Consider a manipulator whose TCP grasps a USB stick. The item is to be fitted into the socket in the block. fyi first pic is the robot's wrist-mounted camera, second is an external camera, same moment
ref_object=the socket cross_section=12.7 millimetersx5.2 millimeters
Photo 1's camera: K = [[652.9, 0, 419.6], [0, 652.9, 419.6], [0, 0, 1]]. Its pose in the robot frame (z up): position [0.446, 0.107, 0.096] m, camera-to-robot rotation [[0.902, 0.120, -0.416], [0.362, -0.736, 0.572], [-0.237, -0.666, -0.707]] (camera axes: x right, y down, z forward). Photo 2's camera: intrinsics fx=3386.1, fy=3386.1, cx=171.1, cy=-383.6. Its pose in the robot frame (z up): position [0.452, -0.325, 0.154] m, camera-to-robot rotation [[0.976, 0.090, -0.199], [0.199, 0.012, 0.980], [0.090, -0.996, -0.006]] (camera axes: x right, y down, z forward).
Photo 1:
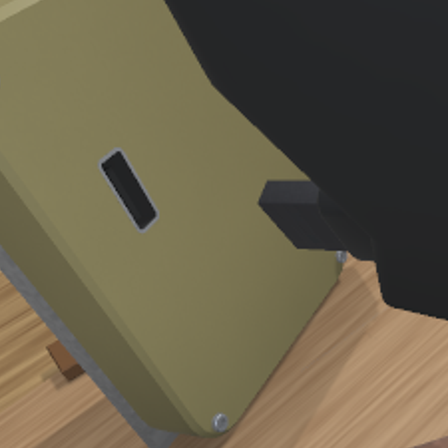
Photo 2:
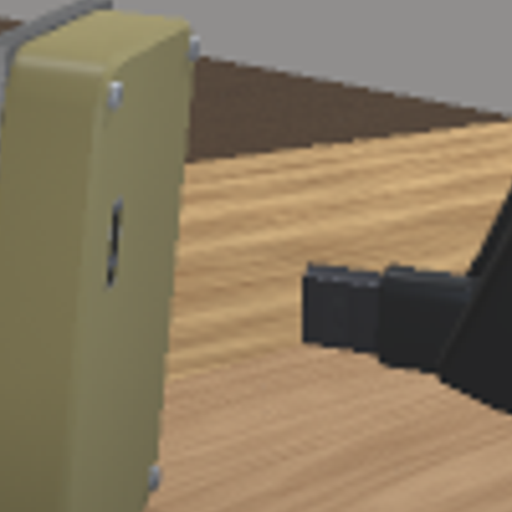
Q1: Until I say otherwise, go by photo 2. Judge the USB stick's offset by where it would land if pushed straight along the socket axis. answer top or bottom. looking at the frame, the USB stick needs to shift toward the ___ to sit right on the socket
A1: top
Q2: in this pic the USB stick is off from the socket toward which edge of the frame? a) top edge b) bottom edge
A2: b
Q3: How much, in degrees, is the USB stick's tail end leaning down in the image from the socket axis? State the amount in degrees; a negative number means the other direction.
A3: 1
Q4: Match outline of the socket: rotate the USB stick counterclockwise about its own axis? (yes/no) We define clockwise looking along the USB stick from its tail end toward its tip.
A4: no
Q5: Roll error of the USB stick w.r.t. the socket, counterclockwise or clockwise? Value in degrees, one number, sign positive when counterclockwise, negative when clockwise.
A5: 21
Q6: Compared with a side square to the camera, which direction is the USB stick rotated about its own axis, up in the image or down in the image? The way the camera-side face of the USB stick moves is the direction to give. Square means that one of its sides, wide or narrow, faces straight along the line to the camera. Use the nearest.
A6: down
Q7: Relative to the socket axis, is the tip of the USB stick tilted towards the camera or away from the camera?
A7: away
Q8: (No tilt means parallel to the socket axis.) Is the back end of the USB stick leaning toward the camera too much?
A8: Yes
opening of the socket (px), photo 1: (130, 191)
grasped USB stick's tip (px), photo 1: (282, 216)
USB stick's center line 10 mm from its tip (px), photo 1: (333, 217)
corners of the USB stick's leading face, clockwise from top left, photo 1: (266, 179), (305, 227), (296, 249), (255, 203)
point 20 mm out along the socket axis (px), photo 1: (218, 188)
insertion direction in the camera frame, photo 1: [-0.90, -0.12, 0.42]
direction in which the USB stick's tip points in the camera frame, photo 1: [-0.89, -0.16, 0.43]
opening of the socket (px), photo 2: (114, 243)
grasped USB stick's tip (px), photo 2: (305, 302)
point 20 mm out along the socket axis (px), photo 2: (241, 260)
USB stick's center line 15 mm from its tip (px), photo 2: (402, 317)
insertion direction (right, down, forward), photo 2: [-0.98, -0.09, 0.20]
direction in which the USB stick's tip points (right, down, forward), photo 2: [-0.96, -0.10, 0.24]
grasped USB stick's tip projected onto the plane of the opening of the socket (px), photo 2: (111, 277)
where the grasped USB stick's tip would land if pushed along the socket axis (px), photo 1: (146, 217)
